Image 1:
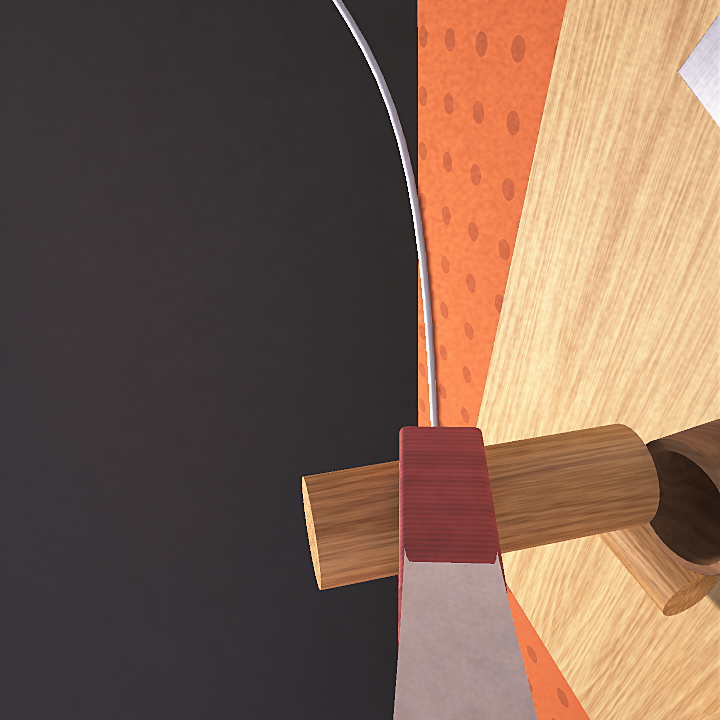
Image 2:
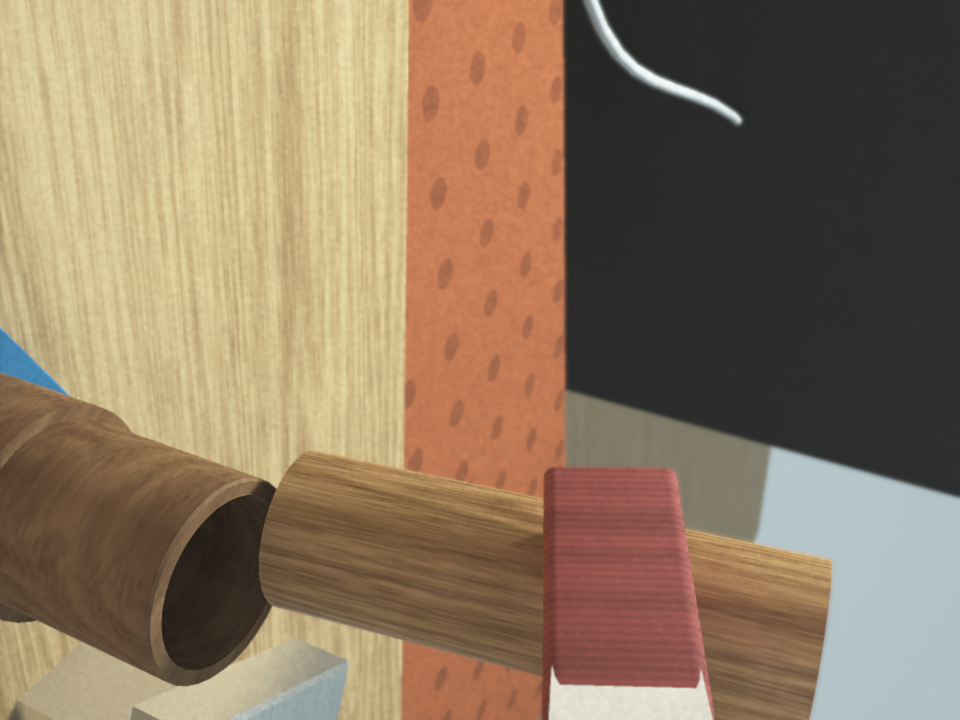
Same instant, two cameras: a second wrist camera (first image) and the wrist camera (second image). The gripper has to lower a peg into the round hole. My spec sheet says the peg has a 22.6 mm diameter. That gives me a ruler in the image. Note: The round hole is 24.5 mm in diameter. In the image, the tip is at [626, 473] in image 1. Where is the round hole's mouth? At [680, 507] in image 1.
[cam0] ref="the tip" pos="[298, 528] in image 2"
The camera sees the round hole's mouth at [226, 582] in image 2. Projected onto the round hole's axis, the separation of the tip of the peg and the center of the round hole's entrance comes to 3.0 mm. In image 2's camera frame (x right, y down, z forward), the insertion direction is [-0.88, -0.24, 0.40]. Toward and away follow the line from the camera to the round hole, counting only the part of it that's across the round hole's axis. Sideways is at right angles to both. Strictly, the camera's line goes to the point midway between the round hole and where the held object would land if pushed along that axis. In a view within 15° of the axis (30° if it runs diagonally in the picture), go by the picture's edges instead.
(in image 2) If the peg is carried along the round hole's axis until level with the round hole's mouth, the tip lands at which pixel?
[282, 522]

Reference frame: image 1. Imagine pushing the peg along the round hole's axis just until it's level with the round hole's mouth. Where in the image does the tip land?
[637, 470]

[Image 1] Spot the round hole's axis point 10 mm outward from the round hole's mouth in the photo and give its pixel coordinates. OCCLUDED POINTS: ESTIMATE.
[642, 521]

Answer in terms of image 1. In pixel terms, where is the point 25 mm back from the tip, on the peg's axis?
[522, 493]

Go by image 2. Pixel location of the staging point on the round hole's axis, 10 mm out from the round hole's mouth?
[285, 606]

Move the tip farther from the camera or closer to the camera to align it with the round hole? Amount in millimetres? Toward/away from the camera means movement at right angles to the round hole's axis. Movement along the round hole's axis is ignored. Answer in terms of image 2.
7 mm closer

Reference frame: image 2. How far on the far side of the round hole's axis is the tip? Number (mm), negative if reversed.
+7

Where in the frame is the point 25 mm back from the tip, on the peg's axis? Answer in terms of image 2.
[463, 567]

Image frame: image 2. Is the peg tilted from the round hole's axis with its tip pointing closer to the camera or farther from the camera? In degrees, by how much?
6° closer

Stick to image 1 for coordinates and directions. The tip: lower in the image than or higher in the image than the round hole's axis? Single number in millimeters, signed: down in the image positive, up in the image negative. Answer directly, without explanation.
-10

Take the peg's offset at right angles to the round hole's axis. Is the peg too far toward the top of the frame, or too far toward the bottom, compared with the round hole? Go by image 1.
Too far toward the top
